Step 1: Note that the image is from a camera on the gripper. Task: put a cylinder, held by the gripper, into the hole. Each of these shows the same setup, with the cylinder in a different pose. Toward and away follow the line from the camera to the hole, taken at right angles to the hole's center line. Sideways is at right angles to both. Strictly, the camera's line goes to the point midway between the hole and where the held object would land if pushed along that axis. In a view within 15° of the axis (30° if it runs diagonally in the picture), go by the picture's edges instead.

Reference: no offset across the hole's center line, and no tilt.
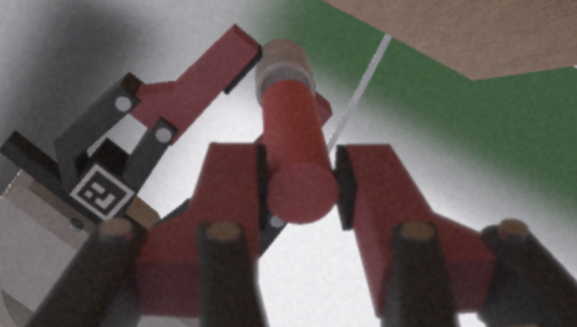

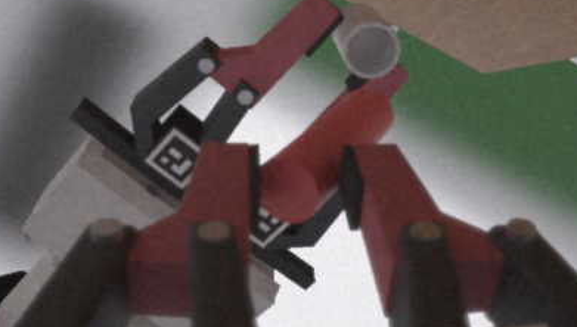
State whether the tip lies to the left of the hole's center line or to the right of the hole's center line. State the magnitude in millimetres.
Left, 9 mm

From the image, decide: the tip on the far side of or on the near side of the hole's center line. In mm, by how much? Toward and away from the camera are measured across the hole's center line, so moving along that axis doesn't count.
Far side, 7 mm

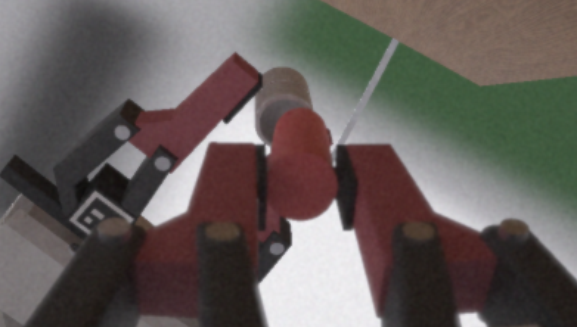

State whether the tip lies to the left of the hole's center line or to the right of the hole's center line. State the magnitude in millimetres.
Right, 4 mm

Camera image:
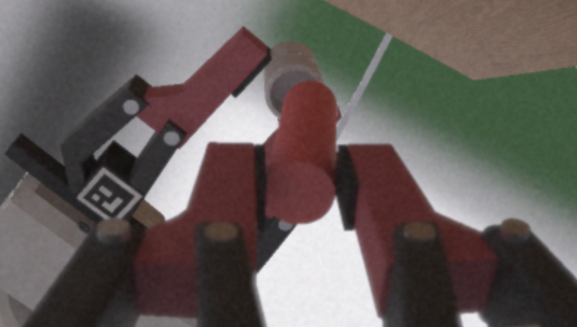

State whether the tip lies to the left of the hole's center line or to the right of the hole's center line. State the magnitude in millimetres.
Right, 3 mm
